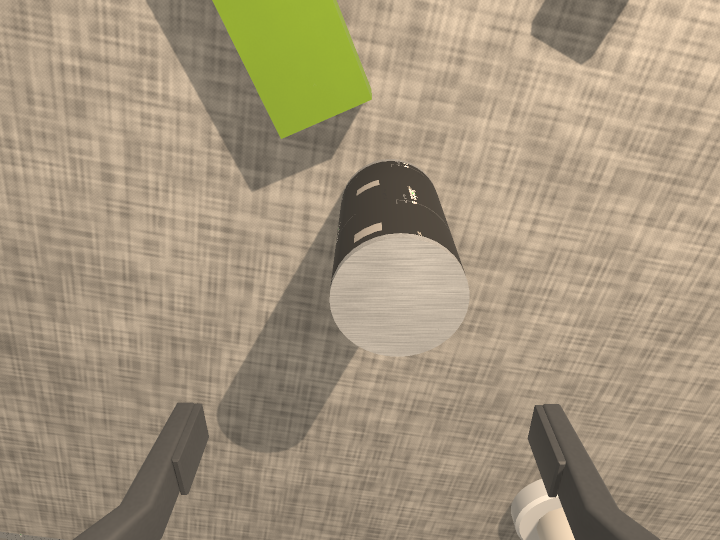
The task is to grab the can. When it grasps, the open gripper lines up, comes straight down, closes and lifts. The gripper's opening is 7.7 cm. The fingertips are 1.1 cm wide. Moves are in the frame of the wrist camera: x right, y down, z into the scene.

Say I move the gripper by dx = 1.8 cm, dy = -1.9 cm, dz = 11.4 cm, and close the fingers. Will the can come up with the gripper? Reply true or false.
false
